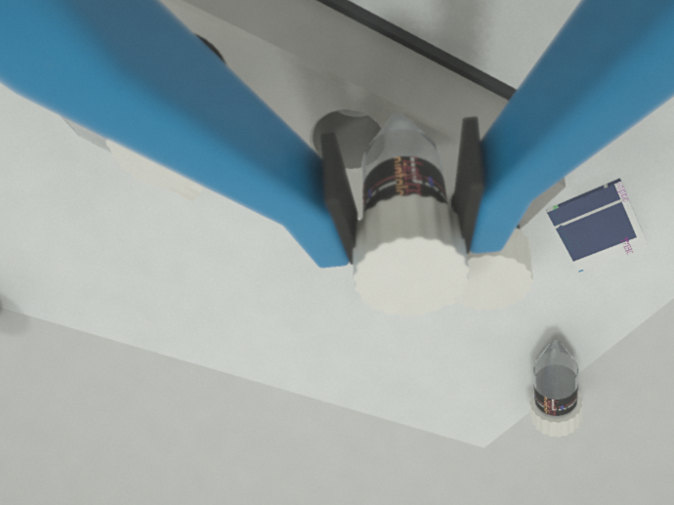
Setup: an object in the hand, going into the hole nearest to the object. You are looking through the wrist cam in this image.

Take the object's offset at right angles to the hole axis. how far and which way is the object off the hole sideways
12 mm right

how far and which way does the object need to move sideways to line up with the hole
12 mm left

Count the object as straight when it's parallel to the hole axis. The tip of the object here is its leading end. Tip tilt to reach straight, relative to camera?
4° toward the camera.

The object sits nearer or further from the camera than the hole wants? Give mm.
Nearer, 12 mm.

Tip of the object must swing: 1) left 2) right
2

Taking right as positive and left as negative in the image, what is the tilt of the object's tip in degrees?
-5°
